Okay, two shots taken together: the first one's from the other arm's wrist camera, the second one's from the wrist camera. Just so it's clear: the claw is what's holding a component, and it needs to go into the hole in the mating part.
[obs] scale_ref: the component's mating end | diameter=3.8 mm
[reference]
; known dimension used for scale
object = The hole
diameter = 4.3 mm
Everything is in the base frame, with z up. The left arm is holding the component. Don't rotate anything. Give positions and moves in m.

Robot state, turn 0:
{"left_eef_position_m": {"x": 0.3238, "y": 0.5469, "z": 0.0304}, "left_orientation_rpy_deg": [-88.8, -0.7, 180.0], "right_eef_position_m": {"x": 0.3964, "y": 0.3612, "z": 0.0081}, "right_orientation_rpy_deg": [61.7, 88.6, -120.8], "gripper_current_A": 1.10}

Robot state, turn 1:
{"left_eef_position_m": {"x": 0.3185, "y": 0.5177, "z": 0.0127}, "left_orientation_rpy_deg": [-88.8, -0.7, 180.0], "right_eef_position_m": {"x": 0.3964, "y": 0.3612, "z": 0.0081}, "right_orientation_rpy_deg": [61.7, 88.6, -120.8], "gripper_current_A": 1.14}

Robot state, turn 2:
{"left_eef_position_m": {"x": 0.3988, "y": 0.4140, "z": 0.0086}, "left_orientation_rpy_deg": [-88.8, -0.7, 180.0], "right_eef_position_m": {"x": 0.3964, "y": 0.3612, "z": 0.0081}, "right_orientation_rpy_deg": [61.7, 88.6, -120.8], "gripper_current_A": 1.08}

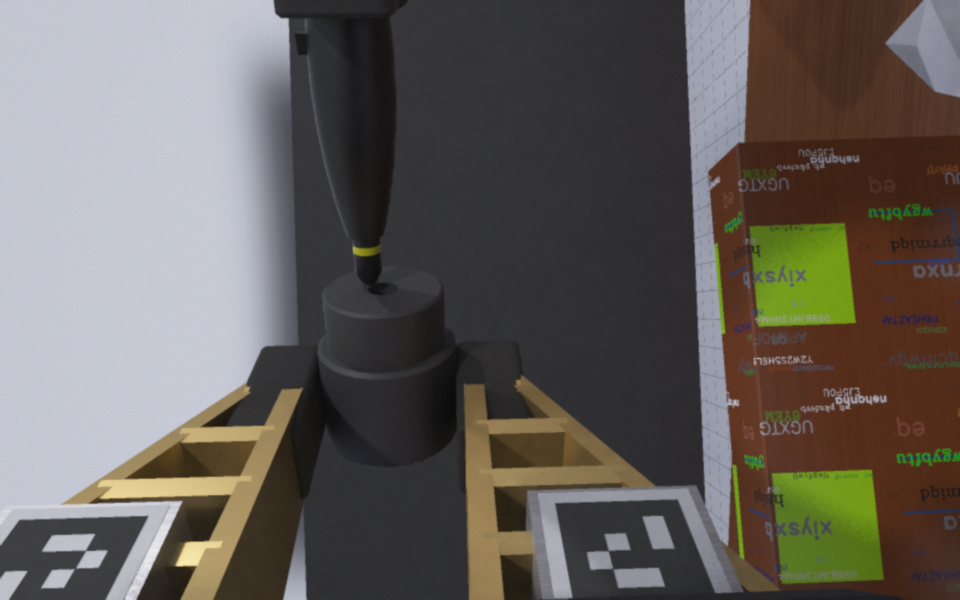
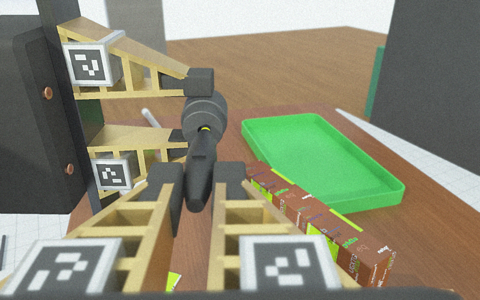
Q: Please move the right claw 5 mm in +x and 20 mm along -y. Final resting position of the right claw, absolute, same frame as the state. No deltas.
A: {"x": 0.4014, "y": 0.3412, "z": 0.0081}
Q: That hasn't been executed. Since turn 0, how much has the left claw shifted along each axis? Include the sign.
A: {"x": 0.0750, "y": -0.1329, "z": -0.0218}
